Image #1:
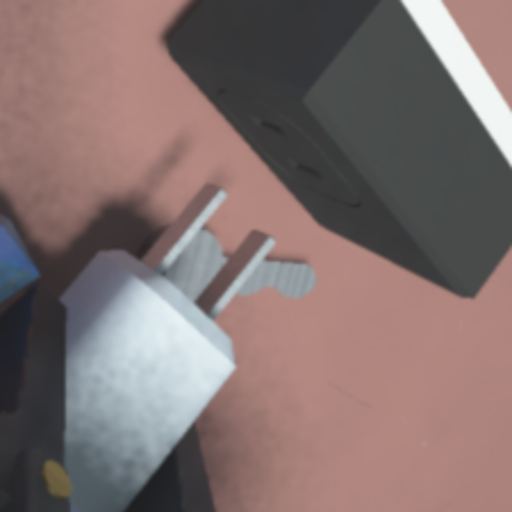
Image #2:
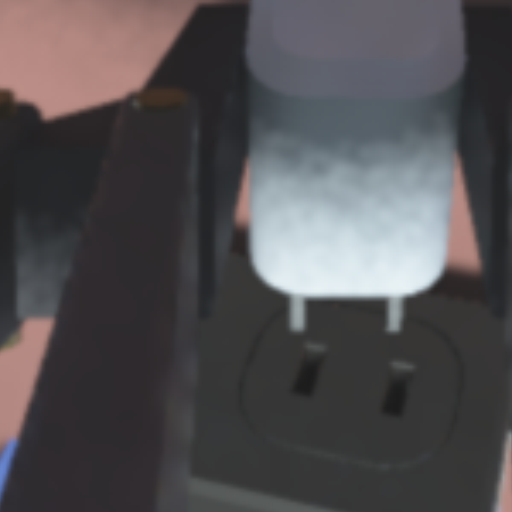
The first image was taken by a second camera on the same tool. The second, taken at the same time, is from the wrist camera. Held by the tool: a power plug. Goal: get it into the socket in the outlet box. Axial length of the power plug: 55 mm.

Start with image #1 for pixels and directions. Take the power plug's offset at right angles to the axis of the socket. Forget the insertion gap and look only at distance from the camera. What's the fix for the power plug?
Move it toward the camera.
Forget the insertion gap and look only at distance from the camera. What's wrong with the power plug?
Too far from the camera.
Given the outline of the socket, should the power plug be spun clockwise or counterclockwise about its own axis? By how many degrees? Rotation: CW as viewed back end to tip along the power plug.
14 degrees clockwise
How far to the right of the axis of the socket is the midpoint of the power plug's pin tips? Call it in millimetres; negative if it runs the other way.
0.5
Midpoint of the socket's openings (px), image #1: (287, 148)
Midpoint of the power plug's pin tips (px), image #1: (241, 211)
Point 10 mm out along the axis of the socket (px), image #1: (252, 192)
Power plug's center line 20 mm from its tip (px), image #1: (168, 300)
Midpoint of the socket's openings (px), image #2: (352, 379)
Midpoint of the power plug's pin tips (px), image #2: (345, 311)
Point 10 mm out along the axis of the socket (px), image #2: (352, 332)
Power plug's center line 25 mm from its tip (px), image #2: (350, 181)
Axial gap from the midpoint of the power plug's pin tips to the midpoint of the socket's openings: 13.6 mm
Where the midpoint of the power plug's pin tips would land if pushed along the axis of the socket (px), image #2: (345, 375)
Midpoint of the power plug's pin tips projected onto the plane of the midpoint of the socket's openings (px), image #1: (288, 151)
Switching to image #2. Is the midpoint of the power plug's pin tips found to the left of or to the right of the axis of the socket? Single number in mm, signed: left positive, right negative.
0.9
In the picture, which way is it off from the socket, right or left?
left
